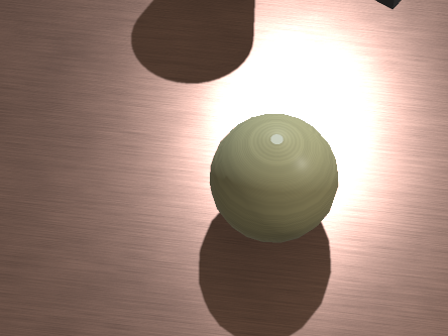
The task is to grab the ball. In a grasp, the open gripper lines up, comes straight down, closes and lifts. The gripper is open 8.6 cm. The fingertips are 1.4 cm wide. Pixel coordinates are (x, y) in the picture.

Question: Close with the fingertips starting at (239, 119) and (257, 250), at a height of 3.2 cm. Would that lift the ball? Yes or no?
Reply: Yes
